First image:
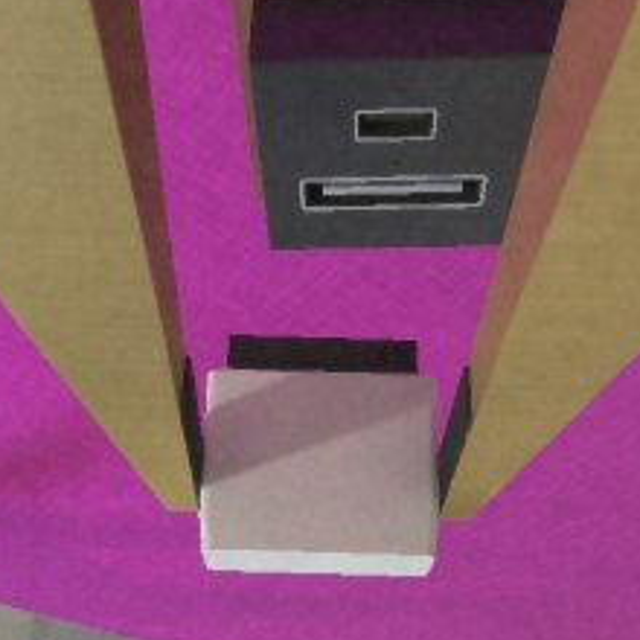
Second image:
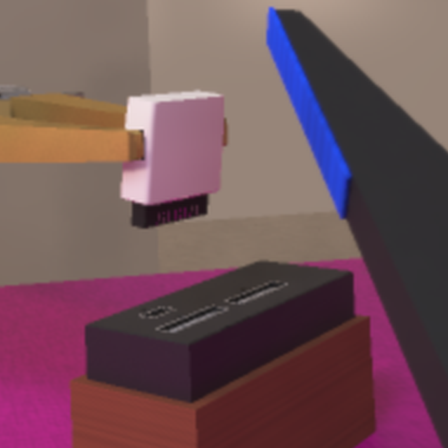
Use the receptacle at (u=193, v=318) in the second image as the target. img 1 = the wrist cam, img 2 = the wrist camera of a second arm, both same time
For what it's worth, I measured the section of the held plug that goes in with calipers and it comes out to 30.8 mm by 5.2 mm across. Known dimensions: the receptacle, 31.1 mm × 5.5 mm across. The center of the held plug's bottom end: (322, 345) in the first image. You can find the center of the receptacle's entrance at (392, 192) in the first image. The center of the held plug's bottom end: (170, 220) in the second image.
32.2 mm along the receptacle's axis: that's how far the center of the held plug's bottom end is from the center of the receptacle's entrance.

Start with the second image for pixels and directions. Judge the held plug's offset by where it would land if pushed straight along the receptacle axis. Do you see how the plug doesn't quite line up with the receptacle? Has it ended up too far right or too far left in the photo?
It's ended up too far left.

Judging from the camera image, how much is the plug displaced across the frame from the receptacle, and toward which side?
6 mm toward the left

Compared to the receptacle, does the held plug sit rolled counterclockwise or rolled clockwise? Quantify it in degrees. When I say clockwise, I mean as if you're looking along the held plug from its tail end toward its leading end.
Clockwise, 4 degrees

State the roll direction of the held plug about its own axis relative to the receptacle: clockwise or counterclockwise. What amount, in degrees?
Clockwise, 4 degrees

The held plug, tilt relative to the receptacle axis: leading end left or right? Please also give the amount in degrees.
Left, 6 degrees

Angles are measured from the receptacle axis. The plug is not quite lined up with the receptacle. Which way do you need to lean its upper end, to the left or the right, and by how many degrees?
To the left, 6°

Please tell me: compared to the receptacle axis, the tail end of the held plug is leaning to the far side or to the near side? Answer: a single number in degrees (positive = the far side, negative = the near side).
-5

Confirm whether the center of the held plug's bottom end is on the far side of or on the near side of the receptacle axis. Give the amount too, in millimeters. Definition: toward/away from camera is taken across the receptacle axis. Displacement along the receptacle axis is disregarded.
Near side, 10 mm

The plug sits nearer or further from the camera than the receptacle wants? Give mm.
Nearer, 10 mm.
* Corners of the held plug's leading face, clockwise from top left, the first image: (228, 333), (418, 339), (413, 356), (230, 350)
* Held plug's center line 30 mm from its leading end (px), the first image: (318, 515)
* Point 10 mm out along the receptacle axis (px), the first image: (392, 236)
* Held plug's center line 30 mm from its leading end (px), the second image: (176, 121)
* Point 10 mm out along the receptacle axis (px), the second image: (192, 286)
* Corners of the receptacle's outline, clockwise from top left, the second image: (157, 329), (213, 306), (227, 308), (172, 331)
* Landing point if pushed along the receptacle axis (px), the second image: (175, 327)
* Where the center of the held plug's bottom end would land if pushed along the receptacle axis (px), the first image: (326, 198)

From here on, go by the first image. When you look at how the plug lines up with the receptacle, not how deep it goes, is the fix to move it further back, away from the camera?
No

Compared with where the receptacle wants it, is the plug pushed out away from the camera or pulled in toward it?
Pushed out
